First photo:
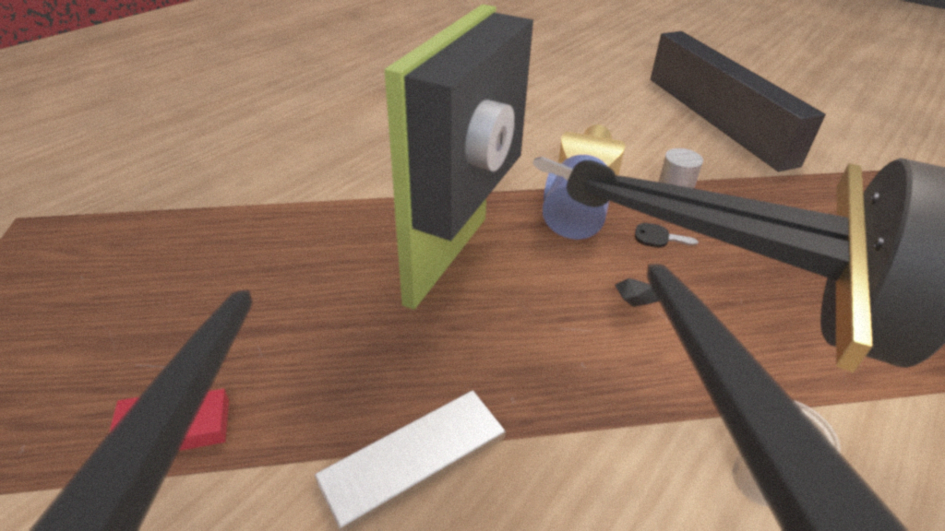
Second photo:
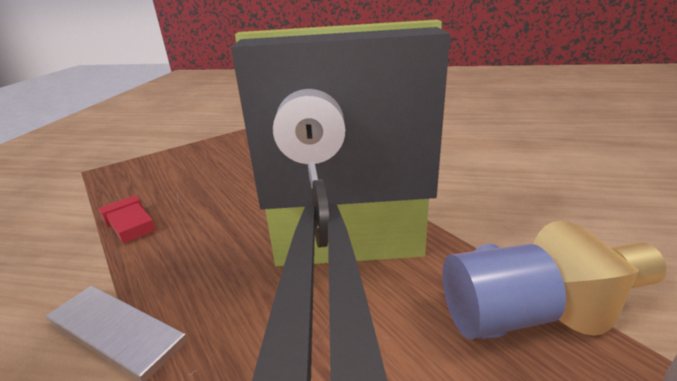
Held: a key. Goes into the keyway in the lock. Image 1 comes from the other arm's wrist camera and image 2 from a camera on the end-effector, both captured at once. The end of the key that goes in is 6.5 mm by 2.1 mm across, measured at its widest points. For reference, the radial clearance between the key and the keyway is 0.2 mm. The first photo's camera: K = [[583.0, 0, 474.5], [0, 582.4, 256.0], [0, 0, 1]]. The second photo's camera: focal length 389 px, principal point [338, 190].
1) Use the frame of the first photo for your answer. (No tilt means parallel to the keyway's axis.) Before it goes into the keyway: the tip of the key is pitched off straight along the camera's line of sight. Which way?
Toward the lens
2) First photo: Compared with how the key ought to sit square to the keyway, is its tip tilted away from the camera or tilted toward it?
Toward it
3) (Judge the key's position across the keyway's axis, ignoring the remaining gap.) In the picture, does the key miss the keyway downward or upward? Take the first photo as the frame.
It misses downward in the picture.
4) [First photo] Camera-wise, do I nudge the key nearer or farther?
nearer
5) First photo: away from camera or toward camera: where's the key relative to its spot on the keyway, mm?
away from camera, 4.3 mm
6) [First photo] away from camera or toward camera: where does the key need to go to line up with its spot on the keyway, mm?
toward camera, 4.3 mm
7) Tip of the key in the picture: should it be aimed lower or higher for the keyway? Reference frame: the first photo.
lower
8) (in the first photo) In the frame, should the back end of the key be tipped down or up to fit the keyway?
up
